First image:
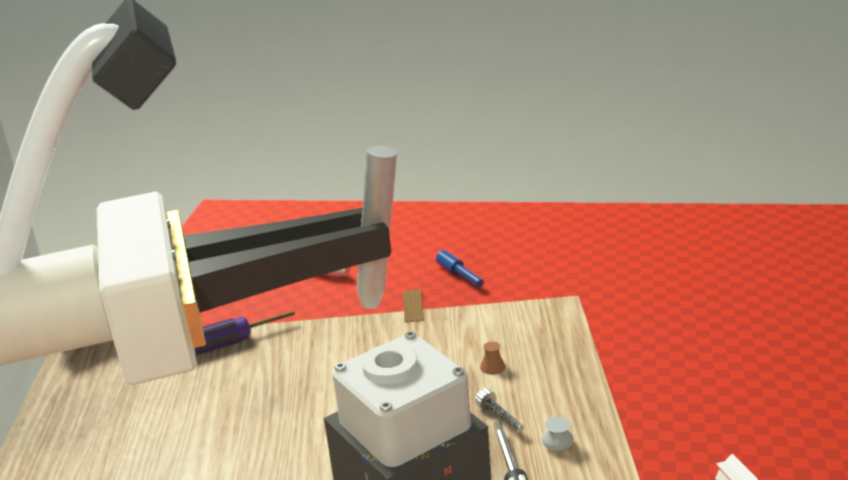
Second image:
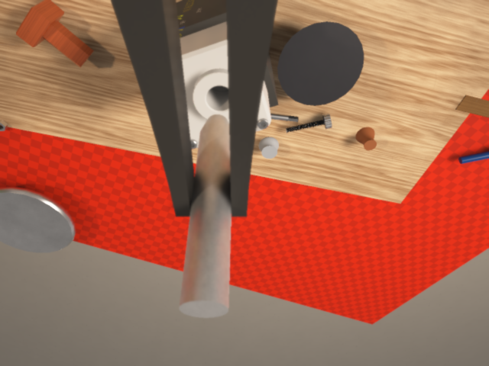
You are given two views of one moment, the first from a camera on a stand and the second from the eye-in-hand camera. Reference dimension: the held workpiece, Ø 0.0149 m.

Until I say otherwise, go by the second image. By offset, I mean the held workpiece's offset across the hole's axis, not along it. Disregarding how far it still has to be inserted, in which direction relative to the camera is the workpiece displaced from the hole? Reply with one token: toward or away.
toward
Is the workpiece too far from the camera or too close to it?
Too close to the camera, by 7 mm.
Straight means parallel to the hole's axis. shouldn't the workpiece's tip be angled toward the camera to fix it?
no
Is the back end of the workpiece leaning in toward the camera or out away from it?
away
